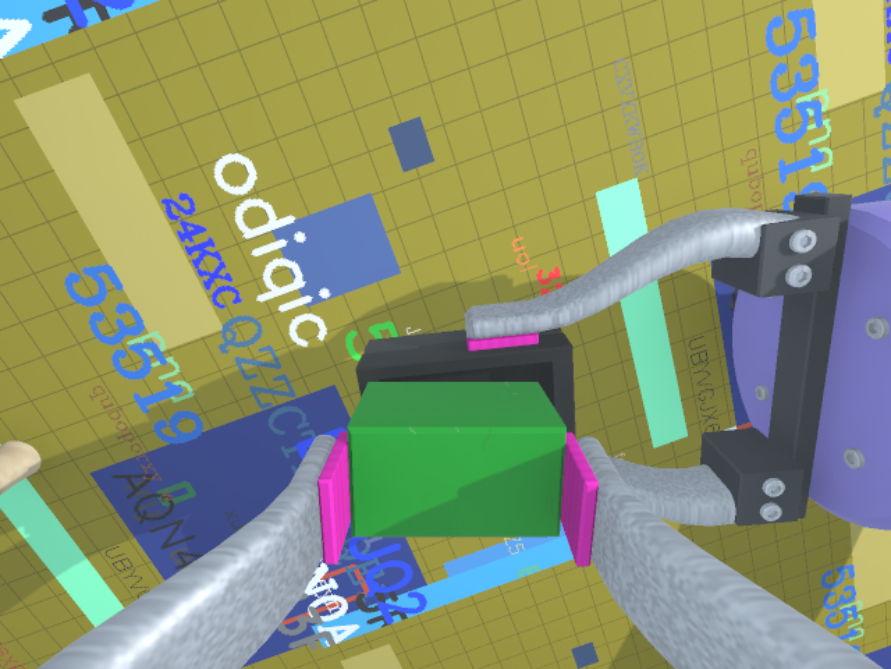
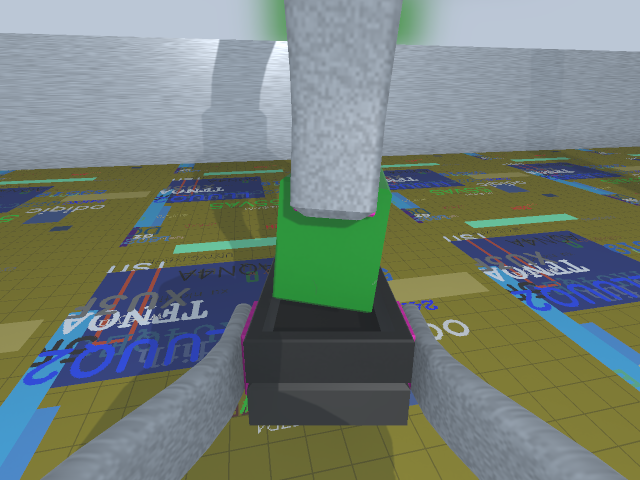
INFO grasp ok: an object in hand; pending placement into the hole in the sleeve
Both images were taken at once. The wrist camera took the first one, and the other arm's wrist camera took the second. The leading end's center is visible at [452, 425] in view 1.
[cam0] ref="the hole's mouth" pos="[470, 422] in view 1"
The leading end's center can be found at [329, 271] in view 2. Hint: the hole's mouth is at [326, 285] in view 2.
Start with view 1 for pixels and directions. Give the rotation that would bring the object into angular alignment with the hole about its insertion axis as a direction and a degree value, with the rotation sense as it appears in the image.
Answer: anticlockwise 7 deg
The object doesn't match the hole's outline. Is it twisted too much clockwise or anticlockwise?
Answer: clockwise
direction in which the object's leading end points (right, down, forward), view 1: [-0.01, -0.22, 0.98]
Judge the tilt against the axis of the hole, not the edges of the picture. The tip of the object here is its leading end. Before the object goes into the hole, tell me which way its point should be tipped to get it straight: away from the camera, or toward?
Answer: Toward
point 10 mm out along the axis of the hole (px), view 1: [471, 442]
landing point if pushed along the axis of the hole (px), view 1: [452, 420]
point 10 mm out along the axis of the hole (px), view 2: [326, 252]
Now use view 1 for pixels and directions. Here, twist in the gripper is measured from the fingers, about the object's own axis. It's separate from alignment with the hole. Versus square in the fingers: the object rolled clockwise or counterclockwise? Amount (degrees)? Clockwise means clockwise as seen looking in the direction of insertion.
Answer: 0°
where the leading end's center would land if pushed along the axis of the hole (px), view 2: [329, 279]
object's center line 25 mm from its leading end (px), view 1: [455, 474]
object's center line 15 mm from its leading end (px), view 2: [335, 222]
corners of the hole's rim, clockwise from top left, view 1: [370, 380], [559, 360], [564, 461], [388, 478]
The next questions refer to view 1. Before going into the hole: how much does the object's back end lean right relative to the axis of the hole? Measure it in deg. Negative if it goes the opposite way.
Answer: +2
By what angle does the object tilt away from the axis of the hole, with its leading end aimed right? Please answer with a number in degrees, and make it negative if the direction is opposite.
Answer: -2
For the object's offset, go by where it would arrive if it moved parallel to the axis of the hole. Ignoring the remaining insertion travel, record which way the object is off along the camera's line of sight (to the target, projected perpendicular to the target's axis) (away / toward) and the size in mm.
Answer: Toward, 1 mm
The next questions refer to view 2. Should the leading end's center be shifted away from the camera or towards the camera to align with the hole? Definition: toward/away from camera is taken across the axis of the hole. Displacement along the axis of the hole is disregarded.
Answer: towards
